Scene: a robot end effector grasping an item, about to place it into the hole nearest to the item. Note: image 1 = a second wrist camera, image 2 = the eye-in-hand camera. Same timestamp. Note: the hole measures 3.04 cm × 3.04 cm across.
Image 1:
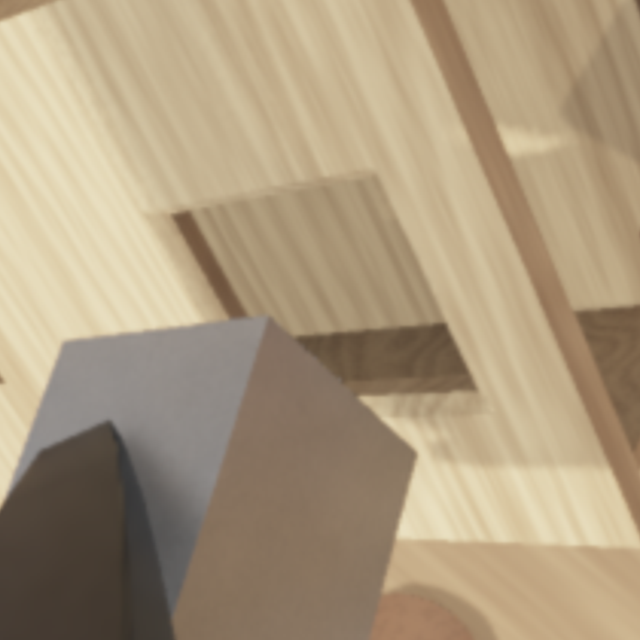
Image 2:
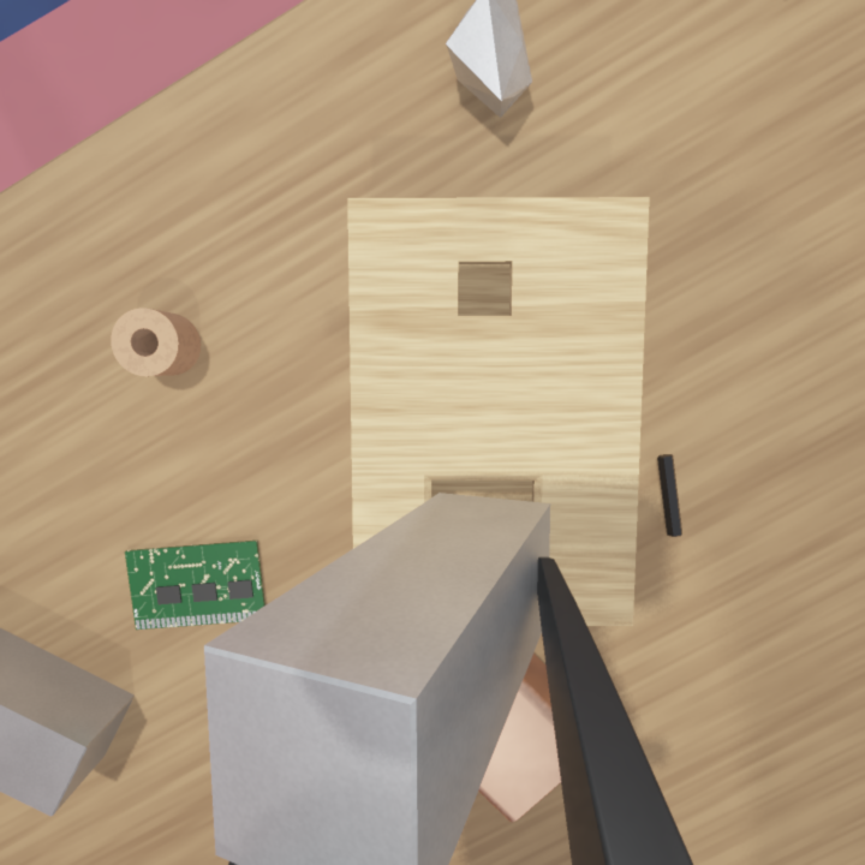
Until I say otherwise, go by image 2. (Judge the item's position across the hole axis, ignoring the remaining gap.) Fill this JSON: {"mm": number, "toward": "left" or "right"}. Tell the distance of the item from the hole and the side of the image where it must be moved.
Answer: {"mm": 1, "toward": "left"}
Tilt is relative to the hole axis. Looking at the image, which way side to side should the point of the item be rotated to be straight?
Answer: Left
